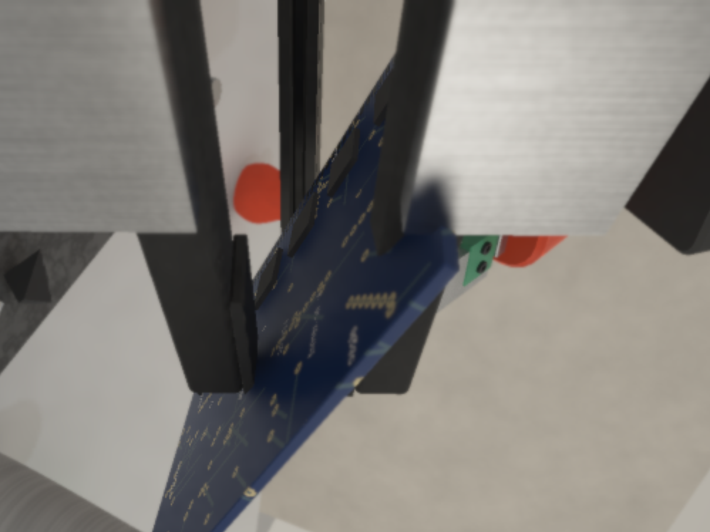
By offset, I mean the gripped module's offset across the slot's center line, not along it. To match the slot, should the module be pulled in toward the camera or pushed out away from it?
Pushed out
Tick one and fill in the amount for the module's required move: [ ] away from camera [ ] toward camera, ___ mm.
Away from camera, 5.7 mm
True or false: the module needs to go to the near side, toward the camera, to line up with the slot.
False
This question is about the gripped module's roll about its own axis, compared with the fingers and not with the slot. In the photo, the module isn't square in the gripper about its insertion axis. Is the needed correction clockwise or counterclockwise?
Counterclockwise
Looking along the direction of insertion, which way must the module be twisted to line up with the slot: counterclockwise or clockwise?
counterclockwise
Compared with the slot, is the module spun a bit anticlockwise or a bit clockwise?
clockwise
